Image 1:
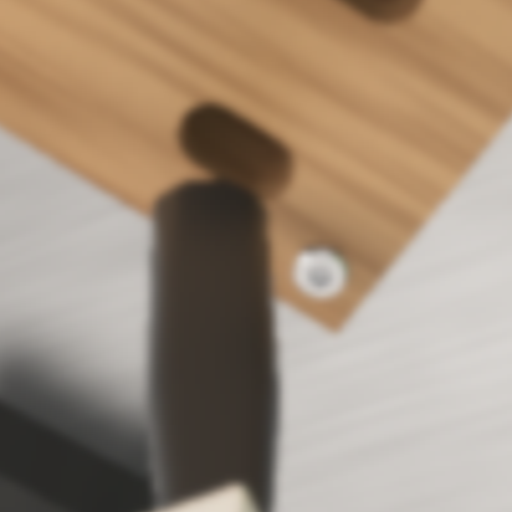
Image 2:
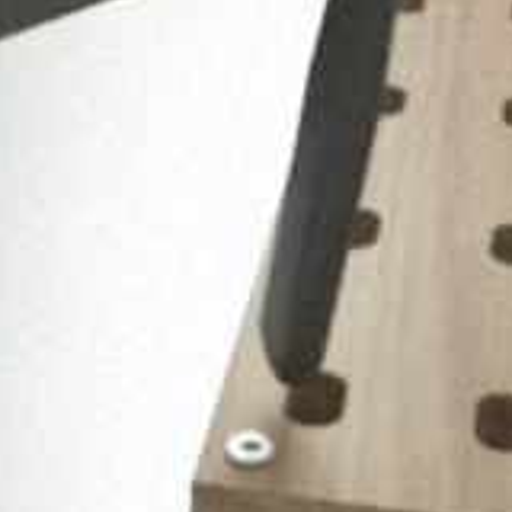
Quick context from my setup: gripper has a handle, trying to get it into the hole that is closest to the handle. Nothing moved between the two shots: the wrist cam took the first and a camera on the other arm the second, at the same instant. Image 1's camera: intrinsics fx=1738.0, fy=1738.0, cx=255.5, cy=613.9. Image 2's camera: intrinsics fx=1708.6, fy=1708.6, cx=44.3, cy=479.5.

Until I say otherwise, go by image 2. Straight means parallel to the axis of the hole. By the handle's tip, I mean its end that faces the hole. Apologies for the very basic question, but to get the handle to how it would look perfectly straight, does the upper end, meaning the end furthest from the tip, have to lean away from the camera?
Yes
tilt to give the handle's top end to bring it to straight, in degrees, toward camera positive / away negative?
-7°
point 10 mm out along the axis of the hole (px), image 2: [323, 321]
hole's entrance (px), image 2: [315, 398]
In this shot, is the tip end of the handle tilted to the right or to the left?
It's tilted to the left.
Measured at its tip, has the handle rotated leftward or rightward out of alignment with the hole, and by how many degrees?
Leftward, 5°
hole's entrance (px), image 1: [236, 152]
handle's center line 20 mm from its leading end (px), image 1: [211, 302]
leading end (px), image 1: [209, 196]
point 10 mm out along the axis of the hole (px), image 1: [222, 203]
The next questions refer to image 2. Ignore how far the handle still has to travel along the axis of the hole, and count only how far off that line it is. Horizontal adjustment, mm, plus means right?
3.7 mm
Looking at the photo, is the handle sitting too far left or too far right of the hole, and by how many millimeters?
Too far left, 3.7 mm
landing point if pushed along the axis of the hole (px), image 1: [213, 180]
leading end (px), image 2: [285, 369]
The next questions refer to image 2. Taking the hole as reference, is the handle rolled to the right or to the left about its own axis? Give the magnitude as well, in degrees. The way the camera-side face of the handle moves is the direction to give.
right, 30°
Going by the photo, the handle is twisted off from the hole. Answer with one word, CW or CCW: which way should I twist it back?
CW
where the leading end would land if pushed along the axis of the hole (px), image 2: [283, 392]
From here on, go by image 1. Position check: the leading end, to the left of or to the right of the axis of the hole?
left
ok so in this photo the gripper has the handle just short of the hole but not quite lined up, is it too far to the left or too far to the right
too far to the left
